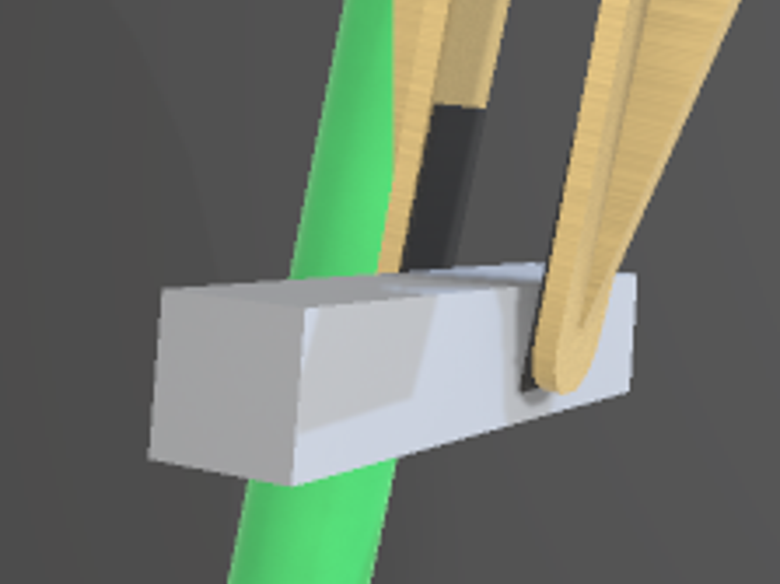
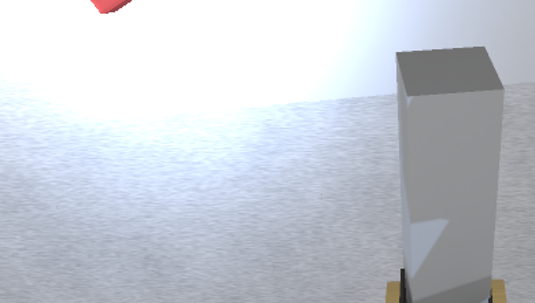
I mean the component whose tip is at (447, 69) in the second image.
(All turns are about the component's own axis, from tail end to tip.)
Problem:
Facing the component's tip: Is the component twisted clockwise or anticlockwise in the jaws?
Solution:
Anticlockwise
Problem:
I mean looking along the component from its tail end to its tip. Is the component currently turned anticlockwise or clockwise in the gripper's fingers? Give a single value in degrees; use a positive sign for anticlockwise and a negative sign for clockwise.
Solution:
-9
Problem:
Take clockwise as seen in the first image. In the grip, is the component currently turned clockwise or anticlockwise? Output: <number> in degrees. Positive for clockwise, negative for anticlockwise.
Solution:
-9
